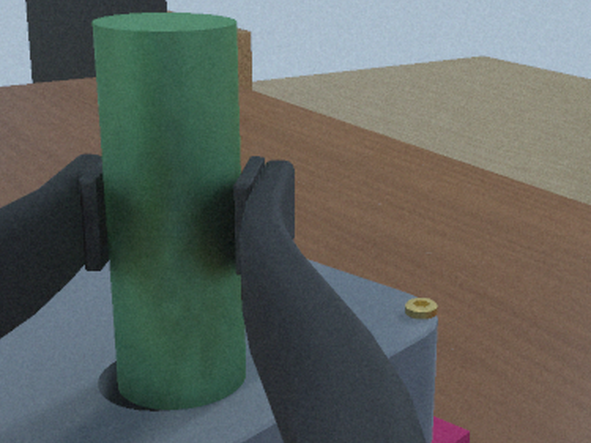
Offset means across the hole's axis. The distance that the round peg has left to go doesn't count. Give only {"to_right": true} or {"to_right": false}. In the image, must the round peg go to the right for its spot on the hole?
{"to_right": false}
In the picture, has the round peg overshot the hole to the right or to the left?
It has overshot to the right.
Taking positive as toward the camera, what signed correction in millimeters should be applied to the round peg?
-1 mm
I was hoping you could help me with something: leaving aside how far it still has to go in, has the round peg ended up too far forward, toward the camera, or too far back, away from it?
forward
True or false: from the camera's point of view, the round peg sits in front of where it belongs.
True
